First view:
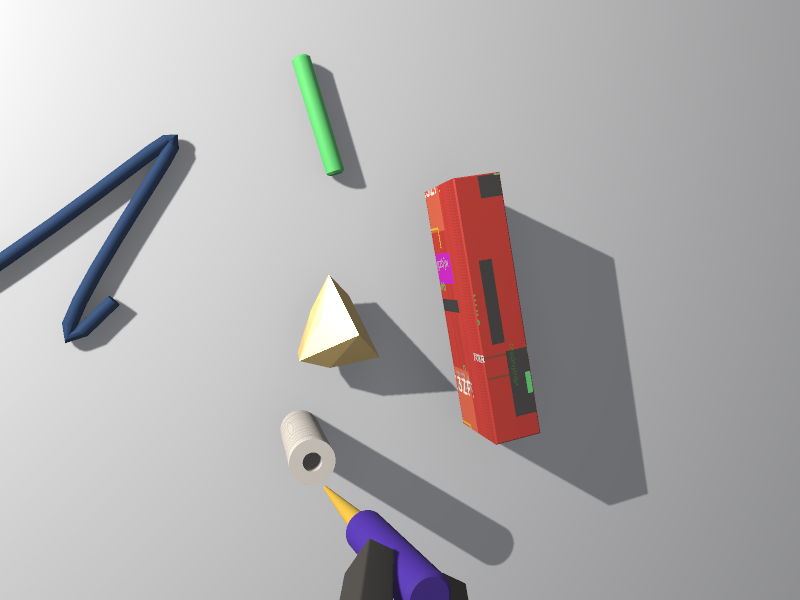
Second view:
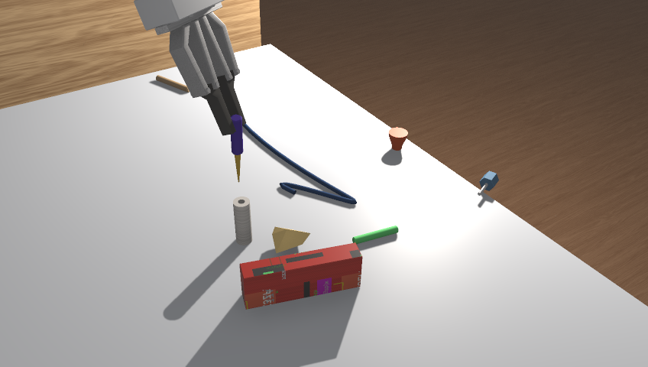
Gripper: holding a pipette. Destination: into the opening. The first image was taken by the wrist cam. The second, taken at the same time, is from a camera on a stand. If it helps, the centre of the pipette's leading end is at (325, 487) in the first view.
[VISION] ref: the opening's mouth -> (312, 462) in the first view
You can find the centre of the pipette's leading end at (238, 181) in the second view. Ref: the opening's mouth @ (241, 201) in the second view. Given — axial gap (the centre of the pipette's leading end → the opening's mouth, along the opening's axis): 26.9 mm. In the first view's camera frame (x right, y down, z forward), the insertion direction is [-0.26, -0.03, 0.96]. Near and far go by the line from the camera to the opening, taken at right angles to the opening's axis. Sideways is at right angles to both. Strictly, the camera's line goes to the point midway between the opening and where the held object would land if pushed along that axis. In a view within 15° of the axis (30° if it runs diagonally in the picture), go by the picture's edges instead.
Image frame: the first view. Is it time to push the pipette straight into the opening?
No. Swing the pipette's tail end 8° to the left, pivoting on its leading end. Shift the pipette 1 mm to the left and 1 mm nearer to the camera. Then guide it straight in.
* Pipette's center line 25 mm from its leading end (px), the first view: (347, 511)
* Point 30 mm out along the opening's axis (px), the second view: (239, 178)
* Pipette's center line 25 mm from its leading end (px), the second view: (237, 163)
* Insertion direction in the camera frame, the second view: [-0.02, 0.81, 0.59]
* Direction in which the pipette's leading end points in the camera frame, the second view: [-0.06, 0.72, 0.69]
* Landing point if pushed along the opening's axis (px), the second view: (240, 202)
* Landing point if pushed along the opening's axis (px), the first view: (315, 464)
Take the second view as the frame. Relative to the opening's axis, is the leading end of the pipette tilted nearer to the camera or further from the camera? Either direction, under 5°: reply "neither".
Further
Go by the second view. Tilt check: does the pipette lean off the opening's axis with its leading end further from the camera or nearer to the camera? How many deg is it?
8° further
